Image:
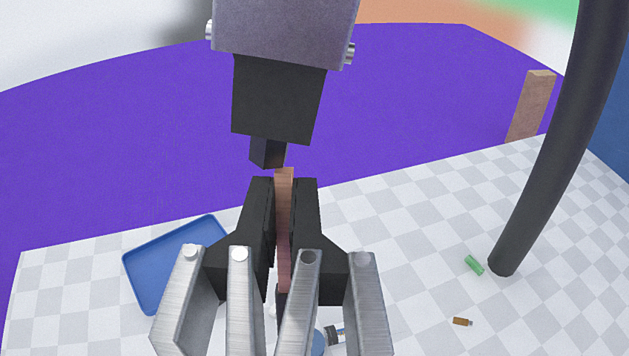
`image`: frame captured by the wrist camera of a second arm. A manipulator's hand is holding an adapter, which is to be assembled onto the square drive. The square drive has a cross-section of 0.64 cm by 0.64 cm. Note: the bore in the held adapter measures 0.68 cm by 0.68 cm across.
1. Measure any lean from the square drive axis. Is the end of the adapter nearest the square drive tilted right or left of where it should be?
left
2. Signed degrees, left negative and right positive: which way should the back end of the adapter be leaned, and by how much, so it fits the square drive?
-8°
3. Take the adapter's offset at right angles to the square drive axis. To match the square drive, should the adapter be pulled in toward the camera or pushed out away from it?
Pulled in
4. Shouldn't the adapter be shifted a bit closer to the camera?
Yes
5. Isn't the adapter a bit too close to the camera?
No
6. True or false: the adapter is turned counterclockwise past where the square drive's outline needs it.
True
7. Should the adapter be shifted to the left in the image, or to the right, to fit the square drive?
It should be shifted to the right.
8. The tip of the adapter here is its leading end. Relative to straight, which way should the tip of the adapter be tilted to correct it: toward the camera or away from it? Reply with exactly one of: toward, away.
toward
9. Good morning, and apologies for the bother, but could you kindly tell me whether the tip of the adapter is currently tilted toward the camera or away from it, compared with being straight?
Away
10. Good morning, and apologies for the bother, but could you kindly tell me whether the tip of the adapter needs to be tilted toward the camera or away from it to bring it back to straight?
Toward
